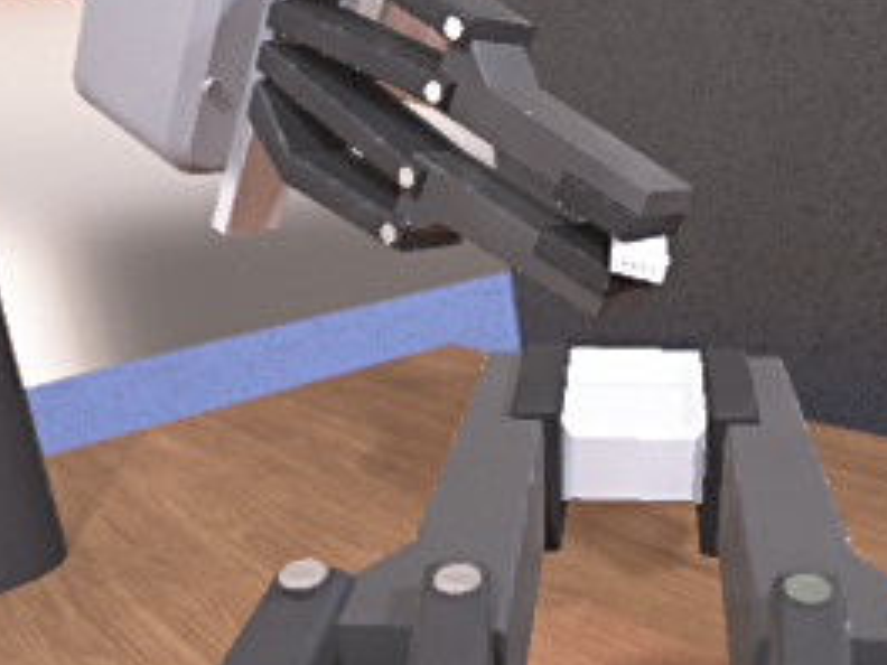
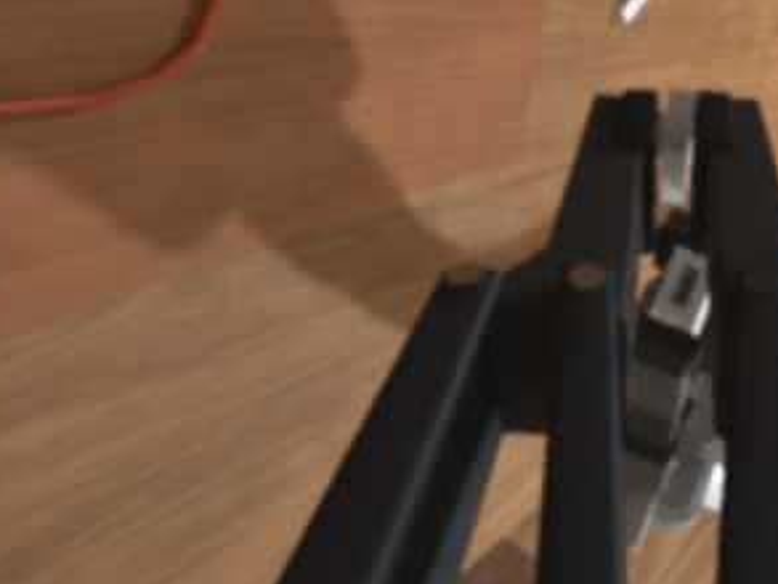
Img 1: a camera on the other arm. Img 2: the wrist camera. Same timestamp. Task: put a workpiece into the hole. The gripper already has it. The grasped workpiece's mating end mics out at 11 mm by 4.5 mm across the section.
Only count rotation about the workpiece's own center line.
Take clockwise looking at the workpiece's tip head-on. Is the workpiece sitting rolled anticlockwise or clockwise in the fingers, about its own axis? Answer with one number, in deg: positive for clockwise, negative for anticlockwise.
-7
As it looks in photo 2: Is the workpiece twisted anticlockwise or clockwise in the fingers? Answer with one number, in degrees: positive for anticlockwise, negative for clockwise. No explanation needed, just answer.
-7
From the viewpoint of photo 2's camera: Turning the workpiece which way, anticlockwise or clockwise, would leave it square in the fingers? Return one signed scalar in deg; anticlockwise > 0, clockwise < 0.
7
